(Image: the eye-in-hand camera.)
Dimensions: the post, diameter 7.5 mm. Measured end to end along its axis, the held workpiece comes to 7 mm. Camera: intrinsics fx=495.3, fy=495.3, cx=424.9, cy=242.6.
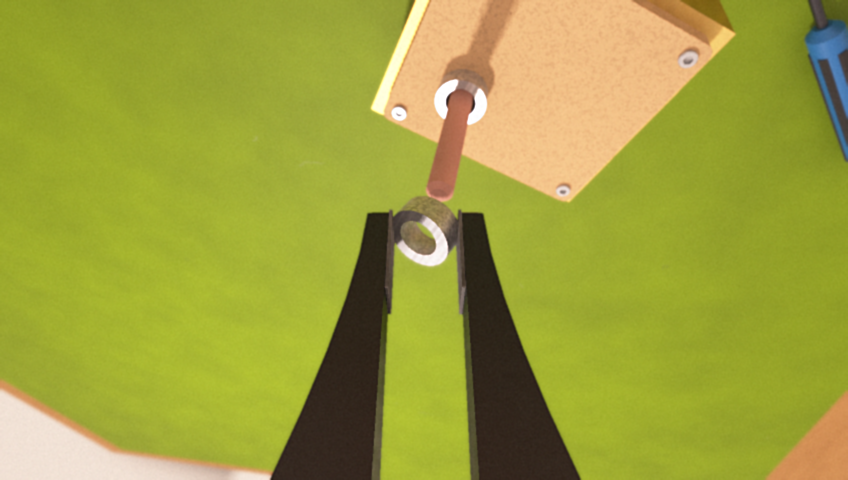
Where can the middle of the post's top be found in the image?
(438, 195)
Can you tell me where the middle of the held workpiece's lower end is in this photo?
(432, 222)
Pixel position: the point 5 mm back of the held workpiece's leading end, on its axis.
(422, 233)
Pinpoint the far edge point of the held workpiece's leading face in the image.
(426, 244)
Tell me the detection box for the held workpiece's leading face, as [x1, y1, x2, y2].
[405, 195, 460, 249]
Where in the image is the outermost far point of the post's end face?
(437, 200)
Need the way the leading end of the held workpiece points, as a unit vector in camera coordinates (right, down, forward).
[0.50, -0.57, 0.65]
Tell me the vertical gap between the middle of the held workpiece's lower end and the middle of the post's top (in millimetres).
9.7 mm
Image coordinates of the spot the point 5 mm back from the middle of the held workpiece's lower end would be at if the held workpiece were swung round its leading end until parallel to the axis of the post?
(429, 237)
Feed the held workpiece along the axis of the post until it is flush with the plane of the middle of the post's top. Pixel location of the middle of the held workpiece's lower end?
(438, 196)
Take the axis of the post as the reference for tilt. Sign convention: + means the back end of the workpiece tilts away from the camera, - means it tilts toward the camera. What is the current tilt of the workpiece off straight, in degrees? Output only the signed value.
-4
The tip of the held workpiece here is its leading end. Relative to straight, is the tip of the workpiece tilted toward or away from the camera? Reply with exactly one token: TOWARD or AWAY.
AWAY
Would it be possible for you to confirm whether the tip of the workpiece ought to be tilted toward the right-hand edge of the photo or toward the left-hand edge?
It ought to be tilted toward the left-hand edge.
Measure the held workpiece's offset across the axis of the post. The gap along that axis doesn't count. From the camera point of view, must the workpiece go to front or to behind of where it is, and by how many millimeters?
To front, 0.6 mm
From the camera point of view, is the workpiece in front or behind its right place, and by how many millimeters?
Behind, 0.6 mm
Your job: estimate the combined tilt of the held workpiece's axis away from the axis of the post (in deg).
21°
